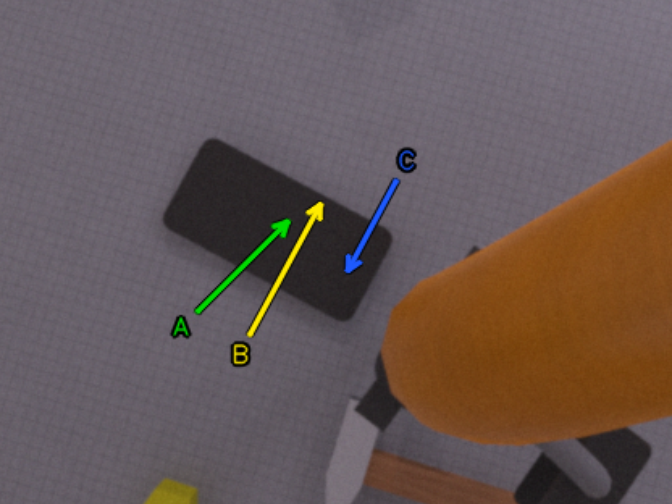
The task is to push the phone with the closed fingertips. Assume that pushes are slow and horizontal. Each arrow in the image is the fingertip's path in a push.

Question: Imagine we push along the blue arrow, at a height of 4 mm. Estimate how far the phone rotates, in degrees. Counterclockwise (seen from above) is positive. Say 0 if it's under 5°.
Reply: -24
